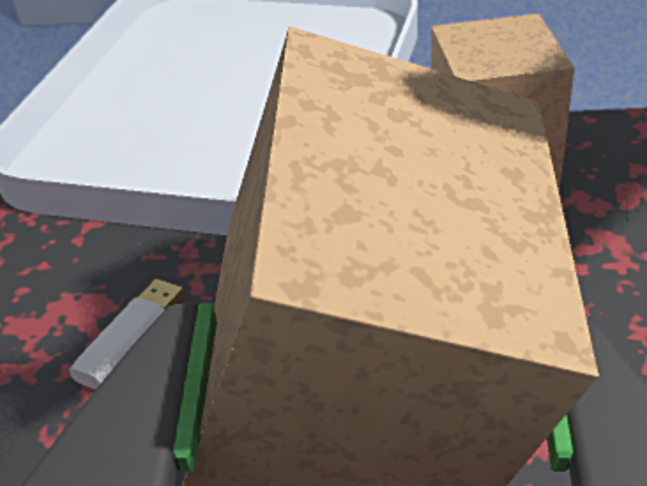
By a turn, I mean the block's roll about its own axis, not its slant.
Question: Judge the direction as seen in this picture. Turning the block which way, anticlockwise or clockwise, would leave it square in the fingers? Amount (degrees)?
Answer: anticlockwise, 19°
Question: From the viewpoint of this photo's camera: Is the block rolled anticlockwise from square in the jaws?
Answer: no
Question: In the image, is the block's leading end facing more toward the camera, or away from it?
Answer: away
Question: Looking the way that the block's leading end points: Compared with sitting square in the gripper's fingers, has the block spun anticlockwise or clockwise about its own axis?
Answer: clockwise
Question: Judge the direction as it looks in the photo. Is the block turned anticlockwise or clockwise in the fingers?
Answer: clockwise
